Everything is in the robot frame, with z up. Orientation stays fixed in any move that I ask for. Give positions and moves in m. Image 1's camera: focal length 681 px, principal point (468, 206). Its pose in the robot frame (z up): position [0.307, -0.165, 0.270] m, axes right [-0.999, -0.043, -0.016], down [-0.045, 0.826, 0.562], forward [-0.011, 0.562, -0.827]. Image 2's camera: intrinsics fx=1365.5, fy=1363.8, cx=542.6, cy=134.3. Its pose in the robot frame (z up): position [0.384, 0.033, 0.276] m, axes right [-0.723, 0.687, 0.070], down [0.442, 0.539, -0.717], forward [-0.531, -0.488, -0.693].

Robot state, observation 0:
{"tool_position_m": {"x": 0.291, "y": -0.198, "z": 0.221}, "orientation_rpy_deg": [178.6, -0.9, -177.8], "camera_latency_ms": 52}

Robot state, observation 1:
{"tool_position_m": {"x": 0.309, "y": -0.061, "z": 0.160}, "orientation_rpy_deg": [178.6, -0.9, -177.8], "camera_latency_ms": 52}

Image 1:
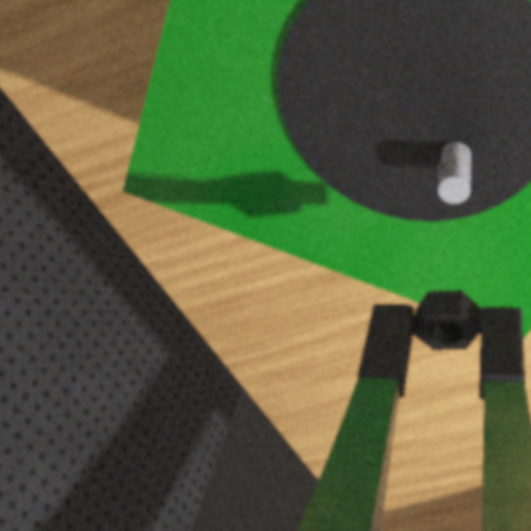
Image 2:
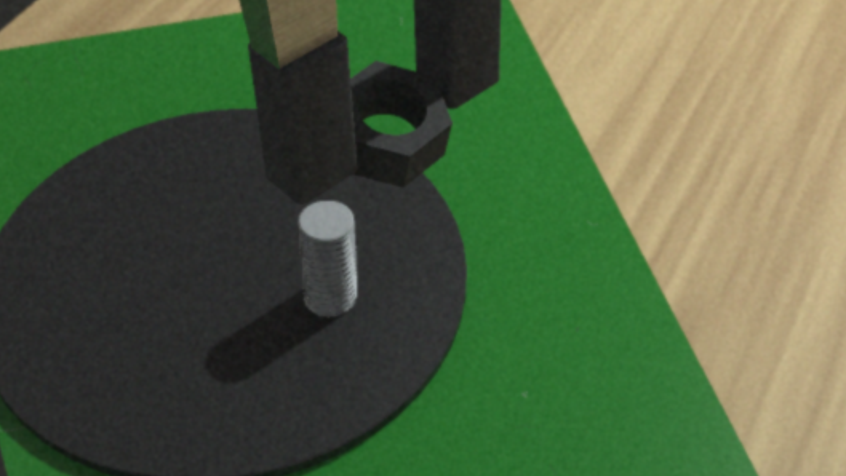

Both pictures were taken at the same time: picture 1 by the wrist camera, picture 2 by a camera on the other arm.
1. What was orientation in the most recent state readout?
[178.6, -0.9, -177.8]
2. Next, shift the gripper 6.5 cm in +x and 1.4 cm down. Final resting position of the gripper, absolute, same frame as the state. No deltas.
{"x": 0.374, "y": -0.061, "z": 0.146}
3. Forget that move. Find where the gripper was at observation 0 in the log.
{"x": 0.291, "y": -0.198, "z": 0.221}
